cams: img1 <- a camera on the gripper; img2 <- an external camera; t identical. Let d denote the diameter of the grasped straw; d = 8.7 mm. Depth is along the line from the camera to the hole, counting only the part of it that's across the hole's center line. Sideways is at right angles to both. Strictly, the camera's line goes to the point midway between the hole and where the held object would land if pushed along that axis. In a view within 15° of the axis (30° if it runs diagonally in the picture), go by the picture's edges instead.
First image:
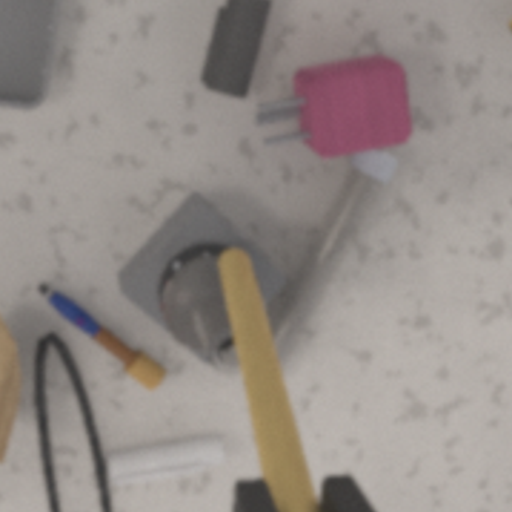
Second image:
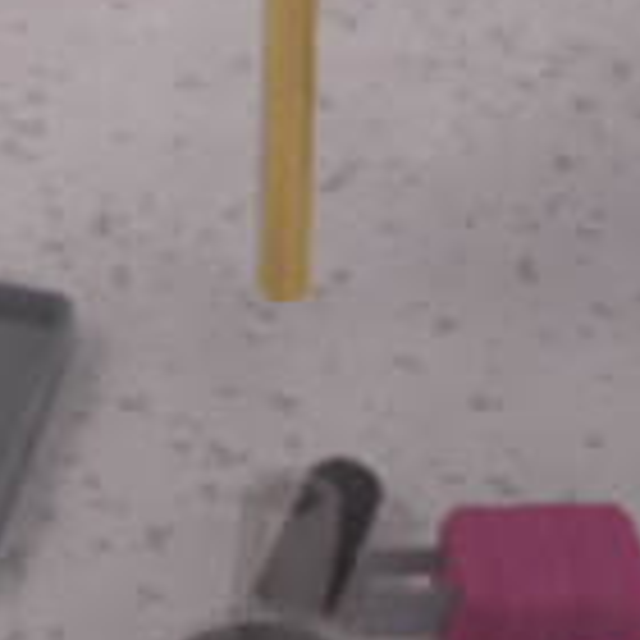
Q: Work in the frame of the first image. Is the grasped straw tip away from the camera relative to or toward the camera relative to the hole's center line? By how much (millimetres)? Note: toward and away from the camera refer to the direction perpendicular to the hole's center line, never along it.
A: Toward, 32.7 mm
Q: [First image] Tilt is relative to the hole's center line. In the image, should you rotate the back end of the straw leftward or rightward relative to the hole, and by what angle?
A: Rightward, 5°
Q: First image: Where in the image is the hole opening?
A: (233,351)
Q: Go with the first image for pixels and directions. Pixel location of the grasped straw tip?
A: (234,263)
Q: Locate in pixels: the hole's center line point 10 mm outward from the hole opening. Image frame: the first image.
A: (238,364)
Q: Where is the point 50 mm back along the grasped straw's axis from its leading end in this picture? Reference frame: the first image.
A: (252,335)
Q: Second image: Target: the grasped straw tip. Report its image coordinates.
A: (282,289)
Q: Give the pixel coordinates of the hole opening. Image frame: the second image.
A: (292,496)
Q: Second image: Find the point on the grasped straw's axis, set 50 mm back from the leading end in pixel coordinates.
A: (288,44)
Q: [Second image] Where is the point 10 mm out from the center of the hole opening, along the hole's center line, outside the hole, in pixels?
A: (298,449)
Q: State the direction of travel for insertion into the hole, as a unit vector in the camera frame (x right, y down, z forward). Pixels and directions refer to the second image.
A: [0.04, 0.79, 0.61]
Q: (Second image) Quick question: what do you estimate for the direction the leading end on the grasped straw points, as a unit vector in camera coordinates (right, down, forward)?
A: [0.12, 0.77, 0.62]
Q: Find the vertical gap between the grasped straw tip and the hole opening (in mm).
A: 19.0 mm
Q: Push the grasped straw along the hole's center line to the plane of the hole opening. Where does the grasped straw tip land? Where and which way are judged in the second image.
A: (271,376)
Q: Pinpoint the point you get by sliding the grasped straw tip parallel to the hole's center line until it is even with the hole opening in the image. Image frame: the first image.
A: (223,244)
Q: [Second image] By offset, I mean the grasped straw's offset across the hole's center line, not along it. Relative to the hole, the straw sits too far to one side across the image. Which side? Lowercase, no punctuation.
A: left
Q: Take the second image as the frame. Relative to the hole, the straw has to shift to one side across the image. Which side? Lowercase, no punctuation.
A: right
